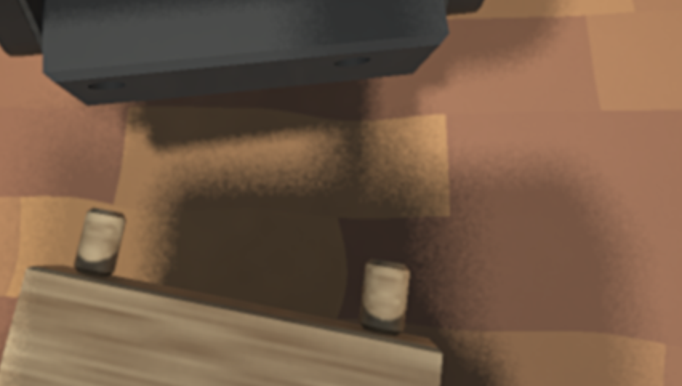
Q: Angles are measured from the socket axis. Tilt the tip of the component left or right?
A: Left
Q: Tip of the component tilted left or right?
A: Right
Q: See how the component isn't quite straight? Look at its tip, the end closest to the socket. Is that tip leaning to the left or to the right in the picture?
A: Right
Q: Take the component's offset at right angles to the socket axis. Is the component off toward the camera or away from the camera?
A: toward the camera
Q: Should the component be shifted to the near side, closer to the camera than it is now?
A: No
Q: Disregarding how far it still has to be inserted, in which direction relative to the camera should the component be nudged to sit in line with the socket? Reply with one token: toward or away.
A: away
